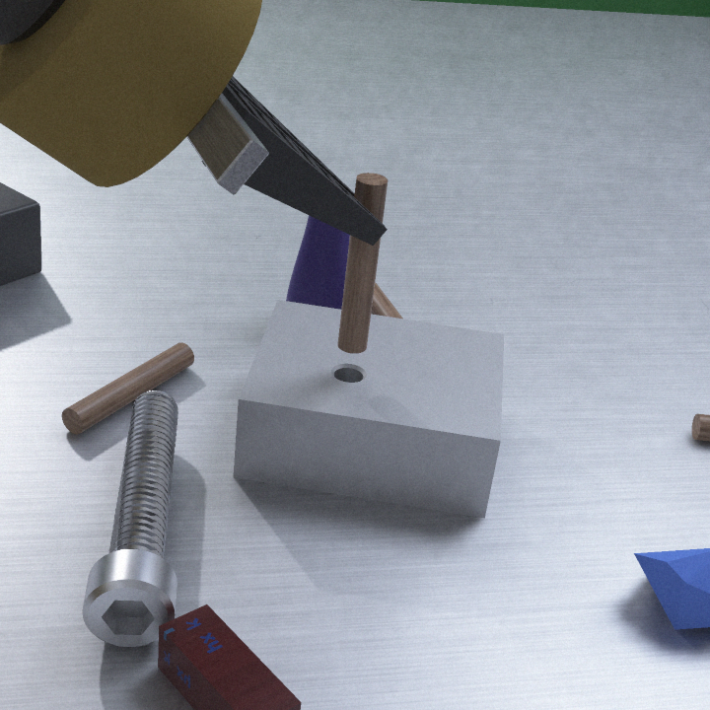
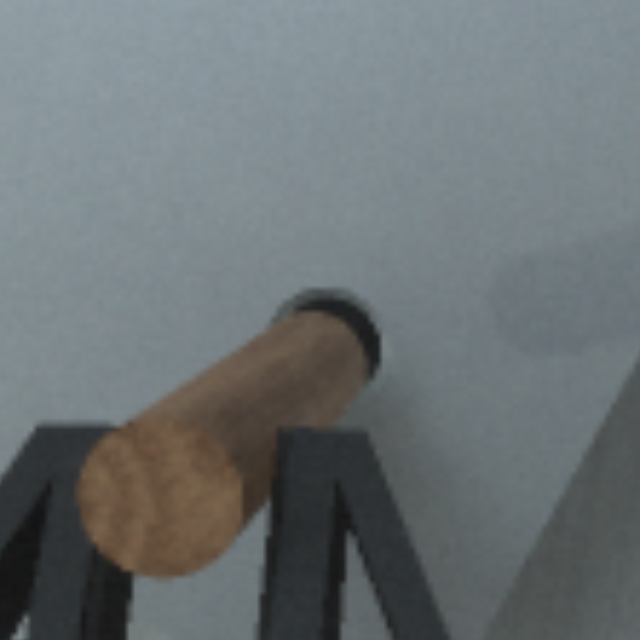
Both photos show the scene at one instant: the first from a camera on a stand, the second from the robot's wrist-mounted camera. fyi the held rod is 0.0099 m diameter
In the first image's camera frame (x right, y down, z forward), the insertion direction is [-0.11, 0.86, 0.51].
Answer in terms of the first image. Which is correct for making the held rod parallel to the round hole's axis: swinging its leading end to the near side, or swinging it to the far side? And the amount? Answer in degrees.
Far side, 0.1 deg
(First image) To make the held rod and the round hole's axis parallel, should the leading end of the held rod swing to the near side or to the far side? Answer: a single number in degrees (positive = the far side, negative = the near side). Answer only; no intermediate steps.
0.1
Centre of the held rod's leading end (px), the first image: x=352, y=346
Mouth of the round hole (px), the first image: x=348, y=372
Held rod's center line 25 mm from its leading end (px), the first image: x=360, y=280
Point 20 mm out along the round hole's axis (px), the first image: x=355, y=321
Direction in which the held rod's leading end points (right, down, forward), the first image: [-0.10, 0.86, 0.51]
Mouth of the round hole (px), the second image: x=327, y=350
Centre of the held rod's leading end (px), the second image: x=312, y=365
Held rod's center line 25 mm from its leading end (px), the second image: x=263, y=408
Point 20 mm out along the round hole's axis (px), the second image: x=295, y=379
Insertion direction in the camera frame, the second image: [-0.03, -0.20, 0.98]
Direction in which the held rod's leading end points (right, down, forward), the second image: [-0.03, -0.20, 0.98]
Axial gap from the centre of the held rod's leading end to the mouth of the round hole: 10.7 mm
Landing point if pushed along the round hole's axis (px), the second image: x=328, y=350
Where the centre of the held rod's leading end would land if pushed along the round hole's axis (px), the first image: x=348, y=373
